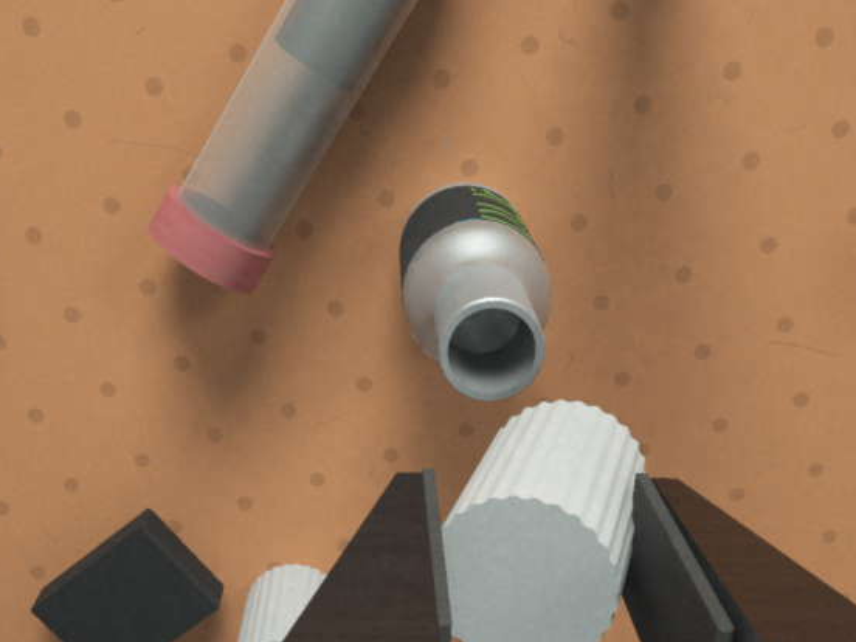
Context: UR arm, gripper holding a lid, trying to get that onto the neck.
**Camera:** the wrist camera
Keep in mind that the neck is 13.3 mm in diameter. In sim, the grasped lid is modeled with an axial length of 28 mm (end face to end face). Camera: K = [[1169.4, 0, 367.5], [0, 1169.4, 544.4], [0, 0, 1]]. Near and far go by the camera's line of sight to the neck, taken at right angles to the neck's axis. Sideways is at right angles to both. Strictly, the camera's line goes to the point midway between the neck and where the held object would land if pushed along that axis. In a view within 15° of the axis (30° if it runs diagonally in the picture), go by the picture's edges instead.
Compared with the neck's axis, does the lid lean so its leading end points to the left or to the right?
right
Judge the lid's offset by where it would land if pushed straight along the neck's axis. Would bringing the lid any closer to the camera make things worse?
No
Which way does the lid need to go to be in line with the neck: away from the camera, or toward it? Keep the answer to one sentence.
It needs to go toward the camera.
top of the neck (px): [491, 351]
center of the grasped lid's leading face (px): [565, 476]
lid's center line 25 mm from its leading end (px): [526, 570]
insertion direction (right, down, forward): [0.01, -0.45, 0.89]
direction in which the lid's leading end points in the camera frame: [0.30, -0.43, 0.85]
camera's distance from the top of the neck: 14.7 cm
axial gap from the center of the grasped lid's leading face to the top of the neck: 12.1 mm
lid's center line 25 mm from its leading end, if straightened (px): [600, 575]
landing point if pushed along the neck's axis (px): [551, 439]
